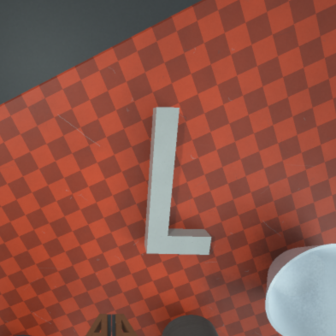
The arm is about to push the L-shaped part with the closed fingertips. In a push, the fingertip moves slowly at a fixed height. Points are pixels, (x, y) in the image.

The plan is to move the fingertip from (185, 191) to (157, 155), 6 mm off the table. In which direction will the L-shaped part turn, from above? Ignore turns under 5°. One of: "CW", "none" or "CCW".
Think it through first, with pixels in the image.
In the image, it goes mostly up.
The center of mass is at (166, 198).
The push's line passes right of the center of mass.
Pushing up, right of the center of mass, turns it counterclockwise.
Answer: CCW
